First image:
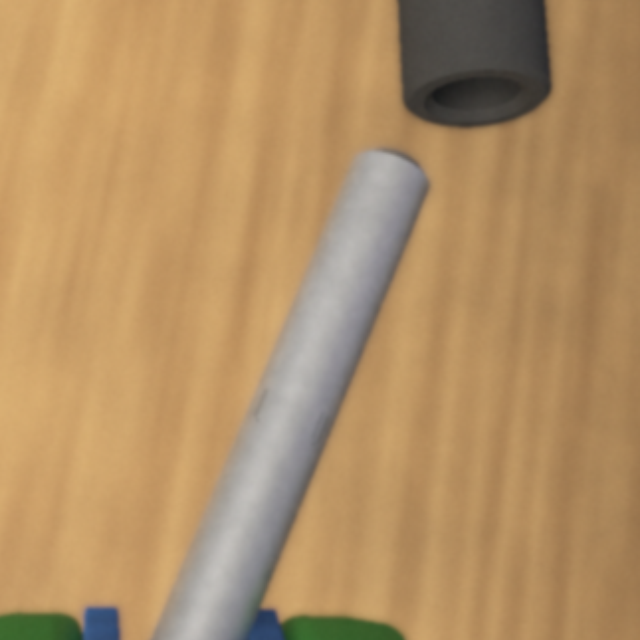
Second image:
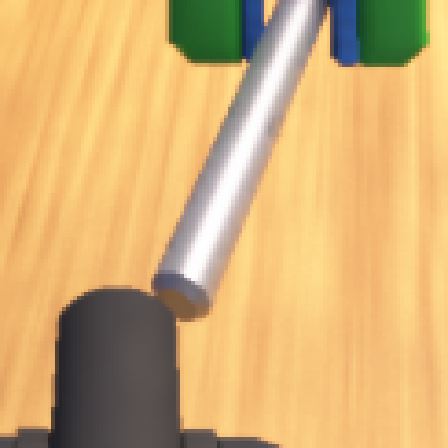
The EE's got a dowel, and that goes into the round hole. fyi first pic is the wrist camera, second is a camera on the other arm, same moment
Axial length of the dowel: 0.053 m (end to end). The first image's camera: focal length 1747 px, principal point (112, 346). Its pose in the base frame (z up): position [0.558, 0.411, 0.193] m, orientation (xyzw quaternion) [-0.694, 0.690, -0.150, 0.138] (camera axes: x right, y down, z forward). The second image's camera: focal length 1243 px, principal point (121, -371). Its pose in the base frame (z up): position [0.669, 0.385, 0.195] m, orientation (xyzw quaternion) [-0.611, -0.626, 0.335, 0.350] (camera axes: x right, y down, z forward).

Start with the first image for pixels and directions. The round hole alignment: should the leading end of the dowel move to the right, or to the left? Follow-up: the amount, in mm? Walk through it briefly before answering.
Tip at (396, 162), round hole at (476, 100)
Gap along the axis ≈ 3.3 mm
Pushed straight in, it lands at (393, 114)
Its miss has a component of 83.9 px to the left
Scale that way ≈ 16.12 px/mm
Offset = 83.9 / 16.12 = 5.2 mm
Answer: Right, 5.2 mm

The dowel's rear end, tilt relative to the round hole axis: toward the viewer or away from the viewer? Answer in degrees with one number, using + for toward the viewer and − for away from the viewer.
6

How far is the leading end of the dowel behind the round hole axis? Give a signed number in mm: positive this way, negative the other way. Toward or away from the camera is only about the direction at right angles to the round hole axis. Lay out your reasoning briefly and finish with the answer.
The first image: tip at (396, 162), round hole at (476, 100)
The second image: tip at (176, 305), round hole at (117, 323)
Let g be the gap along the axis, d the offset away from the first image's camera, and s the offset to the right in the first image
s ≈ -5.2 mm
In the first image it looks 3.4 mm out along the axis: 0.91 g + 0.42 d + 0.01 s = 3.4
In the second image it looks 1.3 mm out along the axis: 0.82 g - 0.56 d + 0.14 s = 1.3
Solving: g = 3.3 mm, d = 1.2 mm
Answer: 1.2

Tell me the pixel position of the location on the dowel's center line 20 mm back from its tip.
(280, 442)

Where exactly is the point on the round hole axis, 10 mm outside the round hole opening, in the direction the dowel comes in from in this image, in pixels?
(486, 249)

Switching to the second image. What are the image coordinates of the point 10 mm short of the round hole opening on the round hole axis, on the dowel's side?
(117, 211)

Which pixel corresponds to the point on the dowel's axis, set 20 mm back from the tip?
(253, 123)

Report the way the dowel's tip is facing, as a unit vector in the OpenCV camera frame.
[-0.40, 0.40, -0.83]

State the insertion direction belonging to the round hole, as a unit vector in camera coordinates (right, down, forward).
[0.00, 0.44, -0.90]

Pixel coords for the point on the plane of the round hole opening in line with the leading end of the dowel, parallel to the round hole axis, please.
(178, 344)

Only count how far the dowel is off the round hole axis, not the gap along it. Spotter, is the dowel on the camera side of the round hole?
No

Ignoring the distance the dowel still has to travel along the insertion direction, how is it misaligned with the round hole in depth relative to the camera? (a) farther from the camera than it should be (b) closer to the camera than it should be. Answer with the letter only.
a
